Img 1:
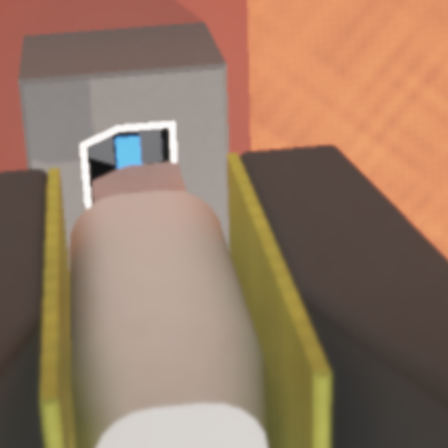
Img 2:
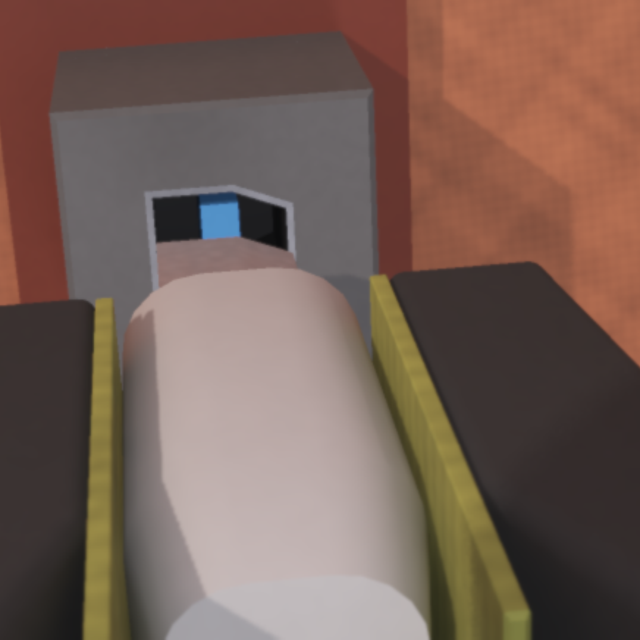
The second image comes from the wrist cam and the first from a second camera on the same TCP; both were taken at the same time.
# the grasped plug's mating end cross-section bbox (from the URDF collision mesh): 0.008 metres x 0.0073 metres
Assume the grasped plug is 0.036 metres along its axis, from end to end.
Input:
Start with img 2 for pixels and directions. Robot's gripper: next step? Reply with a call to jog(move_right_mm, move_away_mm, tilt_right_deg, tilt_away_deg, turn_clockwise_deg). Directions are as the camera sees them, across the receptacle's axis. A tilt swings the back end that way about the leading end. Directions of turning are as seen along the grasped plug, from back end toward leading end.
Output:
jog(0.1, 0.2, 0, 0, 0)
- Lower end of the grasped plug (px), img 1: (137, 206)
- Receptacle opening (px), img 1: (130, 172)
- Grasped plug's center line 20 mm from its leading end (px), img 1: (157, 332)
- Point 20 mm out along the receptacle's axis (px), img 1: (147, 279)
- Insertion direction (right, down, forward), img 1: [-0.09, -0.35, 0.93]
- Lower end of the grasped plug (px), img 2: (228, 304)
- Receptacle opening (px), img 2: (223, 259)
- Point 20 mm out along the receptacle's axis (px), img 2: (248, 413)
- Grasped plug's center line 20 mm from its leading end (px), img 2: (258, 485)
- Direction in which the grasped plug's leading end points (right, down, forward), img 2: [-0.09, -0.35, 0.93]
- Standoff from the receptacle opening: 7.1 mm
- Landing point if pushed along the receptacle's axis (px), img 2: (221, 257)
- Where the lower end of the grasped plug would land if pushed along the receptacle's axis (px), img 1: (131, 174)
